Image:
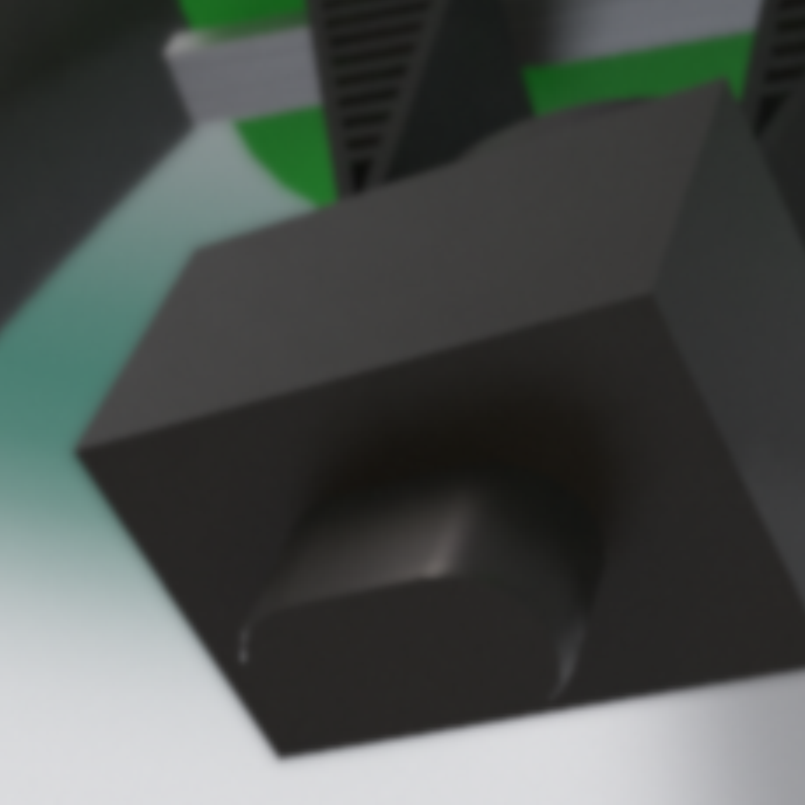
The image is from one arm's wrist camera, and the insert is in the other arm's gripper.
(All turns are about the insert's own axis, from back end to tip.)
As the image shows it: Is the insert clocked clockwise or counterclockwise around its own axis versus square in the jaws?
counterclockwise
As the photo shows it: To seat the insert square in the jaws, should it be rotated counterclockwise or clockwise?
clockwise
